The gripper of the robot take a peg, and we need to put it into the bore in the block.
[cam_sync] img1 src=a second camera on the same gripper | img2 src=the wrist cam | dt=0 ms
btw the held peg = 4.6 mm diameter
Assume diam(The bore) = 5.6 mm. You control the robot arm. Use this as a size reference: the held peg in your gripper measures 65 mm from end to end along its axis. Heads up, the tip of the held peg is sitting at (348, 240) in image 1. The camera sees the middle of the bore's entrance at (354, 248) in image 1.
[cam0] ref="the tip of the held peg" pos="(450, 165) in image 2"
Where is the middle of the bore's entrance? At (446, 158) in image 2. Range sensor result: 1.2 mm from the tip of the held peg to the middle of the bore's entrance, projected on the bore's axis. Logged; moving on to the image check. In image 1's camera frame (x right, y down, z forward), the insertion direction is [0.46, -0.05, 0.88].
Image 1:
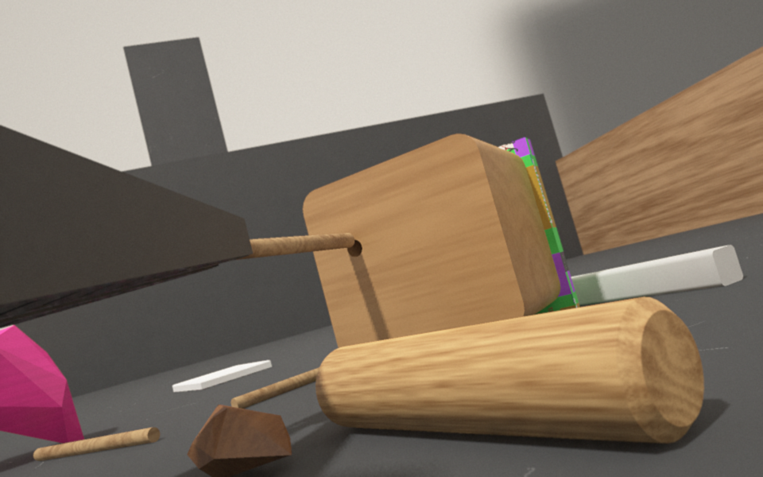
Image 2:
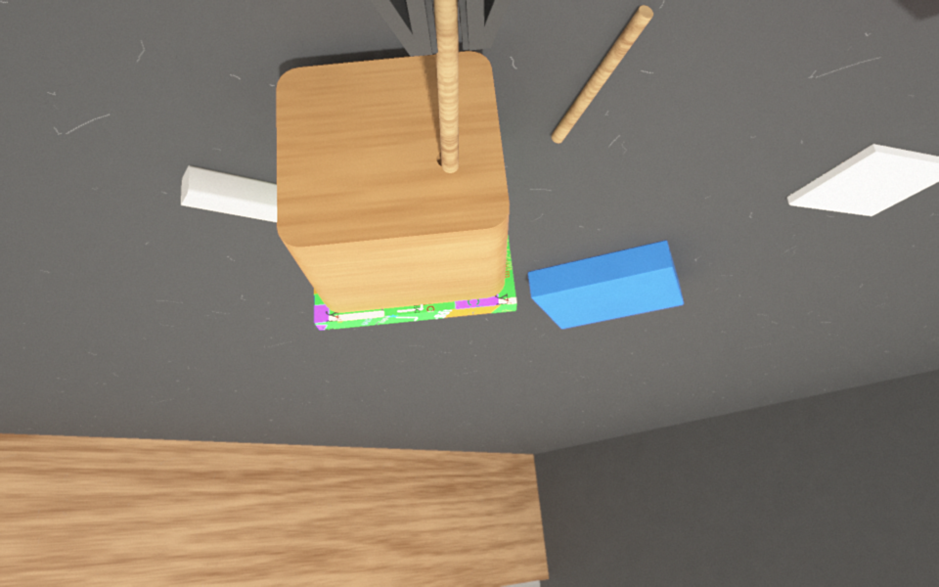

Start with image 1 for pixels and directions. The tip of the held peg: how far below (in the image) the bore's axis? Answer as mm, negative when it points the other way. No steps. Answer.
-2.7
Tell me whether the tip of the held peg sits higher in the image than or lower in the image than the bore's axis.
Higher
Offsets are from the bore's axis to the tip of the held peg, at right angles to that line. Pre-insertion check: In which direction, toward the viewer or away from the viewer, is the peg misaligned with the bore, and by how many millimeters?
Away from the viewer, 1.3 mm
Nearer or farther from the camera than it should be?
farther
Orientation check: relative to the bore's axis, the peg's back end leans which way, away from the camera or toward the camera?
Away
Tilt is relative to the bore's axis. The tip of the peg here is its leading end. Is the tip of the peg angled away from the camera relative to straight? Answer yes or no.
no
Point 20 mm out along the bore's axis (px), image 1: (319, 251)
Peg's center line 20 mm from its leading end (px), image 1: (309, 243)
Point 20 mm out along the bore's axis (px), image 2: (442, 116)
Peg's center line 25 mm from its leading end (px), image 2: (448, 110)
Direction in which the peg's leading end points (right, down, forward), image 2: [-0.01, 0.34, 0.94]
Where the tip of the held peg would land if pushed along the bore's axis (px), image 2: (450, 167)
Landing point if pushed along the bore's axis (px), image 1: (350, 240)
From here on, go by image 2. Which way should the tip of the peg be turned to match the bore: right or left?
Right
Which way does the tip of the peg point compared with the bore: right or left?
Left
